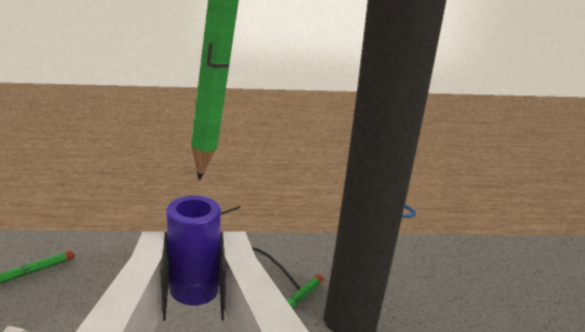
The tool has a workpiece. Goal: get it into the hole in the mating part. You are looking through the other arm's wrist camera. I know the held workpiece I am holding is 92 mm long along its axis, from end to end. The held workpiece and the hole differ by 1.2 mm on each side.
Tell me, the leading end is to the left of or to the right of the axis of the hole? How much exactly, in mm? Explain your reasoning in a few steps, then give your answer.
Leading end at [199, 179], hole at [193, 208]
Gap along the axis ≈ 9.2 mm
Pushed straight in, it lands at [199, 203]
Its miss has a component of 5.8 px right
Scale that way ≈ 2.93 px/mm
Offset = 5.8 / 2.93 = 2.0 mm
Answer: 2.0 mm right

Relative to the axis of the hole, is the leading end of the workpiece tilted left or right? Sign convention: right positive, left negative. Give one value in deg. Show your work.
Leading end at [199, 179]
50 mm back along its center line: [220, 23]
If it were straight, that would be at [199, 22]
The difference has a component of 20.3 px right
At about 3.53 px/mm, that's 20.3 / 3.53 = 5.8 mm
Its rear end leans asin(5.8 / 50) = 7° that way, so its leading end points left
Answer: -7

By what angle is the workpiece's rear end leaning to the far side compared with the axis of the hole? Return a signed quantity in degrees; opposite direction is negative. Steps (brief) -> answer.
If it were straight, the workpiece would be seen about 62° from end-on
It's seen about 63° from end-on
Its rear end leans 63 - 62 = 1° to the far side, so its leading end points to the near side
Answer: 1

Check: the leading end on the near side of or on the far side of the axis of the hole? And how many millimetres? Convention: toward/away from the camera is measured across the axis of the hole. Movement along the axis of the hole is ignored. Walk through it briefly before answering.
Leading end at [199, 179], hole at [193, 208]
Gap along the axis ≈ 9.2 mm
Pushed straight in, it lands at [199, 203]
Its miss has a component of 5.3 px to the far side
Scale that way ≈ 1.5 px/mm
Offset = 5.3 / 1.5 = 3.5 mm
Answer: 3.5 mm to the far side
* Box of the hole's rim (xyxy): [175, 199, 211, 217]
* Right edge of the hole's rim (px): [211, 208]
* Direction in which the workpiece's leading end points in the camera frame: [-0.12, 0.87, 0.48]
